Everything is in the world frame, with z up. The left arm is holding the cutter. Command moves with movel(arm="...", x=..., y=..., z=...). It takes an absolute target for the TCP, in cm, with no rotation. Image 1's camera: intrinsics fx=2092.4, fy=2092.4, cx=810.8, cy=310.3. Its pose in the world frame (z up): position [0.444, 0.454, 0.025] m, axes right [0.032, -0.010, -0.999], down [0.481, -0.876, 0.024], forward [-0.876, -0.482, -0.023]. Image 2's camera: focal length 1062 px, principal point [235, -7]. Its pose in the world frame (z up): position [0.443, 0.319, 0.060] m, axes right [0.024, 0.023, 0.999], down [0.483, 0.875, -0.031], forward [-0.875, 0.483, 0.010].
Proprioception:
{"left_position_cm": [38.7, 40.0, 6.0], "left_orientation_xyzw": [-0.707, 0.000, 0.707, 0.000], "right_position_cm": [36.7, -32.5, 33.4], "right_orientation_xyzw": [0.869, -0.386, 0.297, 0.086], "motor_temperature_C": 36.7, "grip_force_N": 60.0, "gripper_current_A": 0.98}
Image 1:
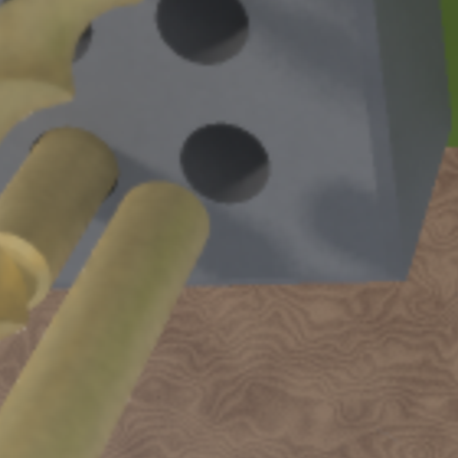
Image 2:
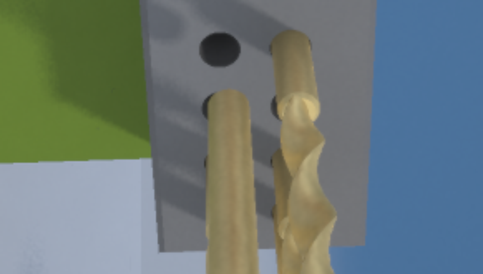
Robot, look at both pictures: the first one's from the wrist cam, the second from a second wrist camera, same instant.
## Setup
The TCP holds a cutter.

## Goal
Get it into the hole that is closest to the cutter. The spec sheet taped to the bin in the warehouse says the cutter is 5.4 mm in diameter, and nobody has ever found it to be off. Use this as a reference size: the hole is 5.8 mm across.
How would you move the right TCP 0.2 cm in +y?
movel(arm="right", x=36.7, y=-32.3, z=33.4)
